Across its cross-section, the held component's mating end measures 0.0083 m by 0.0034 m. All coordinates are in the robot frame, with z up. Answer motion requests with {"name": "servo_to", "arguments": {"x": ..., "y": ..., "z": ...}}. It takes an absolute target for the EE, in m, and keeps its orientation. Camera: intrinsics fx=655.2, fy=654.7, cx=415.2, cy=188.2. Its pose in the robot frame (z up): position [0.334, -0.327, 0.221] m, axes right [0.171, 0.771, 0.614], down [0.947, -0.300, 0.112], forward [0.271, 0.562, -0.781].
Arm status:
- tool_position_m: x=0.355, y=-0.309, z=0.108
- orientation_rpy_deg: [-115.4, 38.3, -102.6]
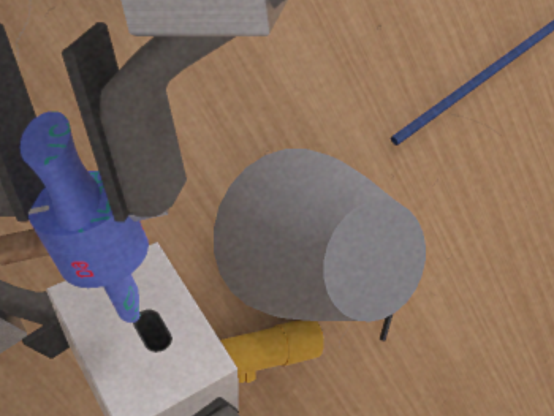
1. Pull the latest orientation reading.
[-115.4, 38.3, -102.6]
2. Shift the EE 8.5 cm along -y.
{"name": "servo_to", "arguments": {"x": 0.355, "y": -0.394, "z": 0.108}}
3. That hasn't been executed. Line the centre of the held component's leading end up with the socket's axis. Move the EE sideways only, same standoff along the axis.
{"name": "servo_to", "arguments": {"x": 0.356, "y": -0.307, "z": 0.109}}
